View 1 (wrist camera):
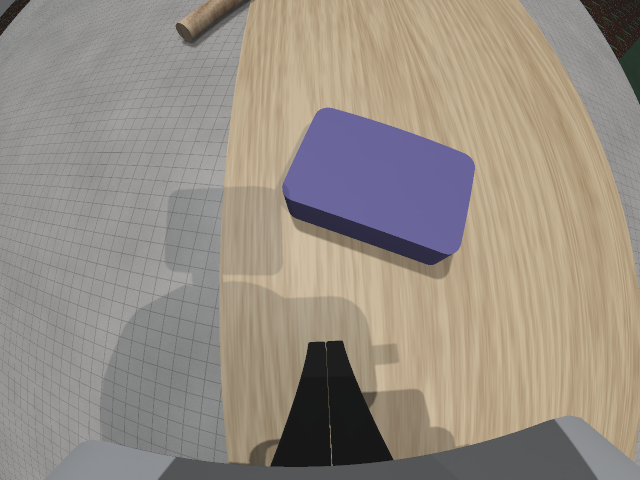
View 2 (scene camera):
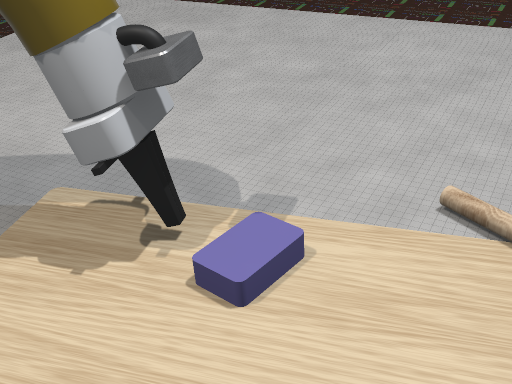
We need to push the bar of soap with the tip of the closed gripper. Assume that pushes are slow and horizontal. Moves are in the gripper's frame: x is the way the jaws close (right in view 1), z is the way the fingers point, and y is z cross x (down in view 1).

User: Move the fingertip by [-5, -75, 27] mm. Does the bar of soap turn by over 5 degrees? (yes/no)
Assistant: yes
